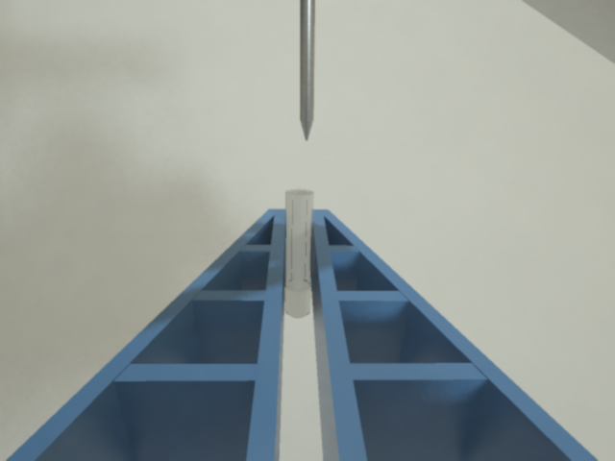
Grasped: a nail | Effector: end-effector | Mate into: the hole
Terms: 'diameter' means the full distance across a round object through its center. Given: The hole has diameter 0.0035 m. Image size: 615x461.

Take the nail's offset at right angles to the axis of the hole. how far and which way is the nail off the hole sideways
1 mm right
